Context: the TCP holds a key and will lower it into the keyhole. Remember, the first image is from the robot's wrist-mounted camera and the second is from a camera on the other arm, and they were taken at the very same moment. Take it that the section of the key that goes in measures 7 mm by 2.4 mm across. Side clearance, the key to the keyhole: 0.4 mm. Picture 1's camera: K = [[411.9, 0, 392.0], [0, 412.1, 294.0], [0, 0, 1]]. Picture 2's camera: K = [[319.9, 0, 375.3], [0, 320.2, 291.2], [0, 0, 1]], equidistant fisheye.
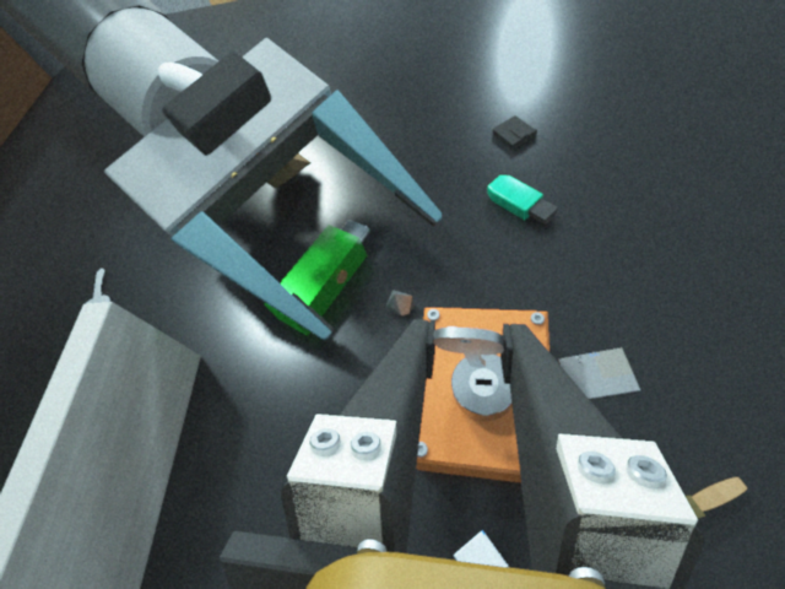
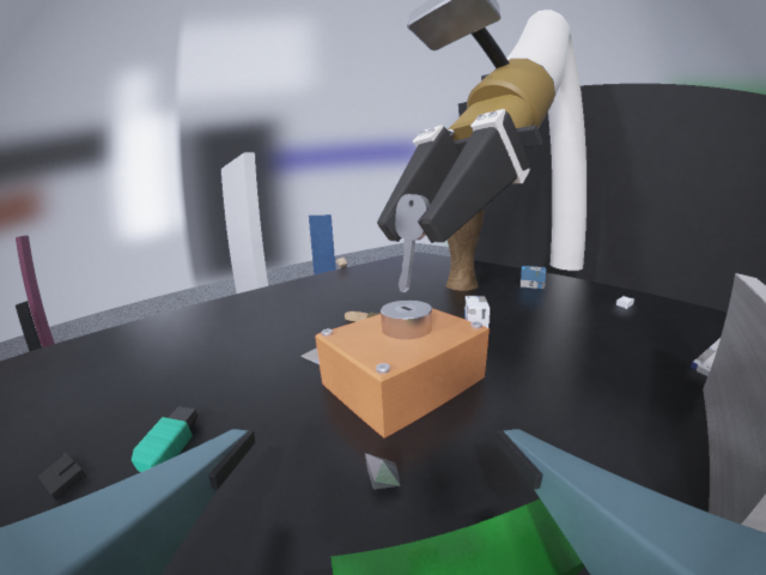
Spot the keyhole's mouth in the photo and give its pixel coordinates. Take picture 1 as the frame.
(483, 382)
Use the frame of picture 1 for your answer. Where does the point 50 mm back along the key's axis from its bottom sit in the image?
(465, 335)
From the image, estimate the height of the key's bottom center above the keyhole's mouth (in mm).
11.5 mm
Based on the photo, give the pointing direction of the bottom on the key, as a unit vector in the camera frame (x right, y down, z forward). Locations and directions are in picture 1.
[0.28, 0.36, 0.89]
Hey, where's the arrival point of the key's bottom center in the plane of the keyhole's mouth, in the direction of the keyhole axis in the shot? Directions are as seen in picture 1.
(479, 373)
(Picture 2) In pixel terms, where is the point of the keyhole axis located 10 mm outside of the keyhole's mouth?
(405, 291)
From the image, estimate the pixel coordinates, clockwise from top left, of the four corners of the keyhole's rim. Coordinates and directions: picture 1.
(475, 378), (492, 379), (492, 386), (474, 384)
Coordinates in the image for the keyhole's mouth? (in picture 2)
(406, 308)
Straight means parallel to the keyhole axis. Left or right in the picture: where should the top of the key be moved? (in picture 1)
Right
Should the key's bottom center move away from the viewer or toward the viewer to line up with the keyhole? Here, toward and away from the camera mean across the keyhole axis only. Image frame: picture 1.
toward
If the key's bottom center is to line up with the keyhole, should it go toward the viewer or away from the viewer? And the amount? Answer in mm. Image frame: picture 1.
toward, 4.1 mm
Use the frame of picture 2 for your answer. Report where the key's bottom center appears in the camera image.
(403, 291)
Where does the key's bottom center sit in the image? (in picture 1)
(479, 365)
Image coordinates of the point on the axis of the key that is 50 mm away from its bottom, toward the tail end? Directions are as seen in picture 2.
(414, 200)
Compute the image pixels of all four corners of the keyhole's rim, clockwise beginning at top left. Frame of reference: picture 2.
(399, 307), (404, 306), (413, 309), (408, 310)
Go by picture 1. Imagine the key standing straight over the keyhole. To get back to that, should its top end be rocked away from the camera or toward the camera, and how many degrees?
Away from the camera, 8 degrees.
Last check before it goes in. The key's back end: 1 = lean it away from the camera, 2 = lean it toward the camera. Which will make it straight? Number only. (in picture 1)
1
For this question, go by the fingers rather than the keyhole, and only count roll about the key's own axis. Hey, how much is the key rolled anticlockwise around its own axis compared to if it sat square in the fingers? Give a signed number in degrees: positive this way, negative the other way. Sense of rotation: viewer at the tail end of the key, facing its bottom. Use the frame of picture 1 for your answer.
-3
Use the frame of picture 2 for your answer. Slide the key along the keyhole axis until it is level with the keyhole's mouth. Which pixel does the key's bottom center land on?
(403, 311)
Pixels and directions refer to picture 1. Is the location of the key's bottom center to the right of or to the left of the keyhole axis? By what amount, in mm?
left, 1.9 mm
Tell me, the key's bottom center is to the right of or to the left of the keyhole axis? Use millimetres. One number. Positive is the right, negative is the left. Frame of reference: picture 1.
-1.9
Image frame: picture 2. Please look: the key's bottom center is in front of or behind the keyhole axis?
in front
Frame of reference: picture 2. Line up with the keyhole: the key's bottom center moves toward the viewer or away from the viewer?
away
